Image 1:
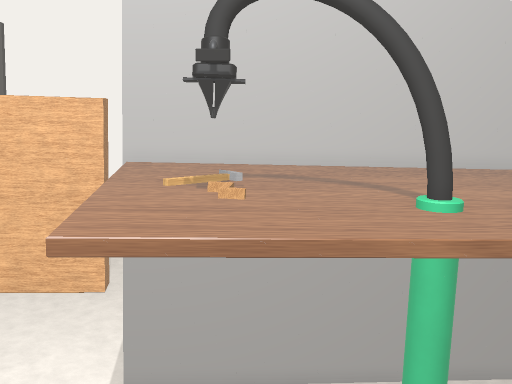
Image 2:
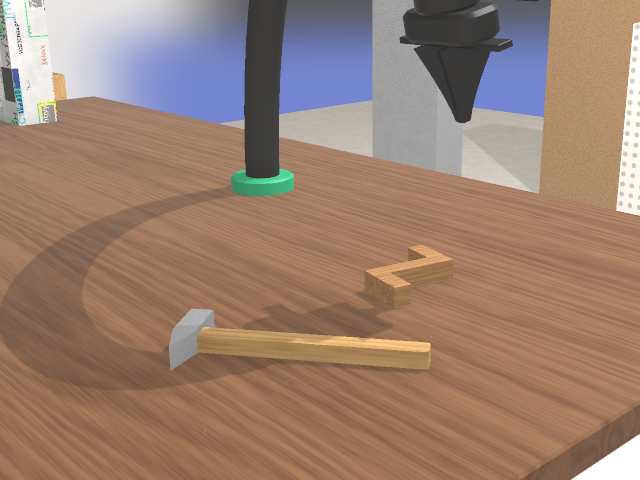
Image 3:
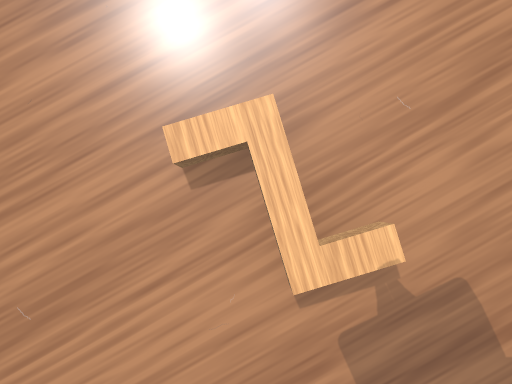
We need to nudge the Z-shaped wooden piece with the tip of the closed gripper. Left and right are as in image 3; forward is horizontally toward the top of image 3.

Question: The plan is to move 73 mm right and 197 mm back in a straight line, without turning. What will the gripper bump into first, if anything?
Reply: Nothing
